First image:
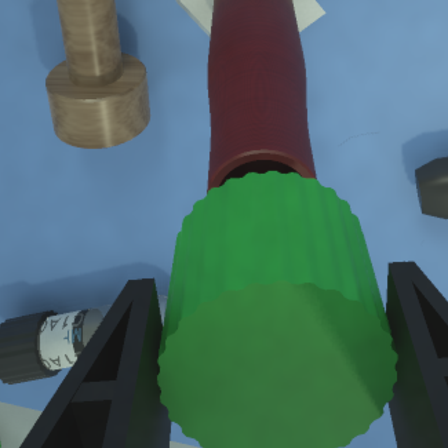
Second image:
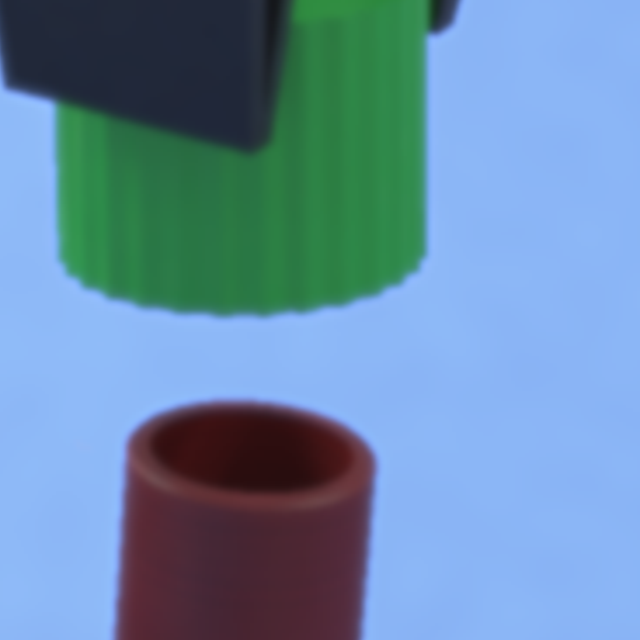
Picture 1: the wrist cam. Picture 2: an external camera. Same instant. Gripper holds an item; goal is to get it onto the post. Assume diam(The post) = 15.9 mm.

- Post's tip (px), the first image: [262, 197]
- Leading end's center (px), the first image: [270, 253]
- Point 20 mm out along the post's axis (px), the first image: [268, 311]
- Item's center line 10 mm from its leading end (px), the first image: [274, 313]
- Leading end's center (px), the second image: [242, 251]
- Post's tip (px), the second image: [251, 450]
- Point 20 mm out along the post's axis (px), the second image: [273, 156]
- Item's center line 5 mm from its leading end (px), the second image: [241, 176]
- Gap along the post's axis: 13 mm
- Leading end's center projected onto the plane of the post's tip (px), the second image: [228, 439]
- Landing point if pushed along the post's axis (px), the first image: [266, 186]
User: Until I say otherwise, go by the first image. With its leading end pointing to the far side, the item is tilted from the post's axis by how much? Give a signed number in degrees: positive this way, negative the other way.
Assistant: +5
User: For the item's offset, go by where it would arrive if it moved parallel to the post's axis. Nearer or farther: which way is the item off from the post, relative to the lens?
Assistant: Nearer
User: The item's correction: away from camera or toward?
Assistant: Away from the camera.
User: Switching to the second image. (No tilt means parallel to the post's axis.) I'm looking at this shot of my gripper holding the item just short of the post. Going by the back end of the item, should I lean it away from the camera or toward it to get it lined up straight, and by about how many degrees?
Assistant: Toward the camera, 2°
